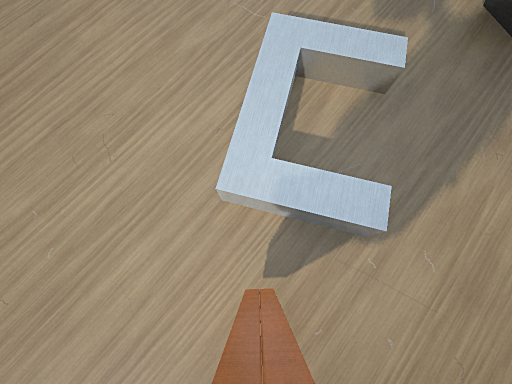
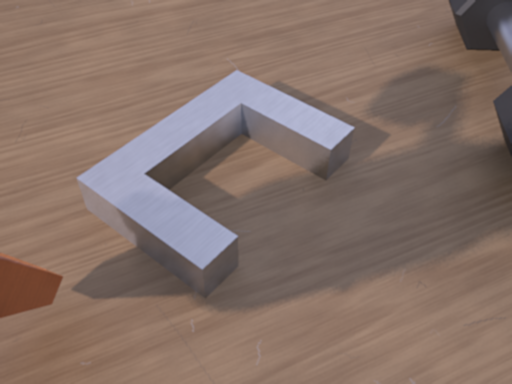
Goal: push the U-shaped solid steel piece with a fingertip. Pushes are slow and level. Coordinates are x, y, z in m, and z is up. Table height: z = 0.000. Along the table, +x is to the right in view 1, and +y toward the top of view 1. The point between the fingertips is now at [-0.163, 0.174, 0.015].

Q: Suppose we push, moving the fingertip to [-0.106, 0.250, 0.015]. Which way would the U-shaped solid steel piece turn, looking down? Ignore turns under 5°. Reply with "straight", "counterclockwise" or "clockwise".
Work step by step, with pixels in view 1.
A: The push goes from [259, 298] to [354, 161].
In view 1, it goes mostly up.
The center of mass is at [300, 114].
The push's line passes right of the center of mass.
Pushing up, right of the center of mass, turns it counterclockwise.
Answer: counterclockwise

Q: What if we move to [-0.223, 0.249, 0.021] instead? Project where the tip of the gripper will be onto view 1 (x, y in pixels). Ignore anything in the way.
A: [154, 158]
